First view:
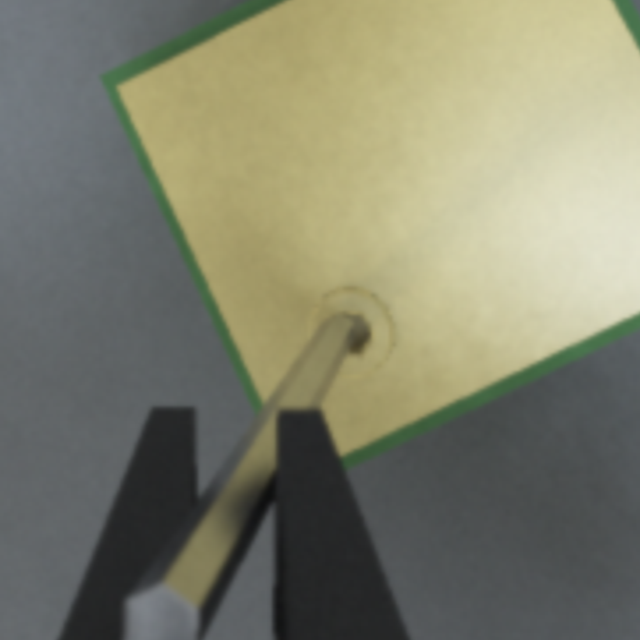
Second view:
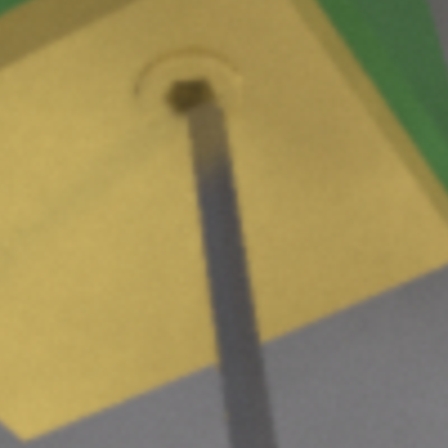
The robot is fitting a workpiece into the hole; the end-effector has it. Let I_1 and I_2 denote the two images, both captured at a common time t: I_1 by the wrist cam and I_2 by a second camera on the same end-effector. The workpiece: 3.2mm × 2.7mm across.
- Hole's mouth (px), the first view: (350, 333)
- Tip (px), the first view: (338, 330)
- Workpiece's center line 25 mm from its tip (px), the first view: (306, 383)
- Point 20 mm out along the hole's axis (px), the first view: (331, 377)
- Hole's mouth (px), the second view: (190, 99)
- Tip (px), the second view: (204, 116)
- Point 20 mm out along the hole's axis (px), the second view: (214, 312)
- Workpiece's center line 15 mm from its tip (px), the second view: (227, 275)
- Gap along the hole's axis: 1.4 mm
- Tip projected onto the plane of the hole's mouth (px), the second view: (203, 103)
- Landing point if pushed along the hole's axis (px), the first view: (339, 327)
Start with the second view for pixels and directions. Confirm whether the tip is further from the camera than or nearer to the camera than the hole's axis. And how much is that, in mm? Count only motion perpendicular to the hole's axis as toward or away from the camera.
0.5 mm further
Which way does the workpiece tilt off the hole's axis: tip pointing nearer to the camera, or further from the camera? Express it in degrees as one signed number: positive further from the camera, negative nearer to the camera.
-0.7
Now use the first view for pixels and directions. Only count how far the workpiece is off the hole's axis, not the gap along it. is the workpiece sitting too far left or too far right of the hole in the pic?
too far left
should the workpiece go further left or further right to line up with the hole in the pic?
further right
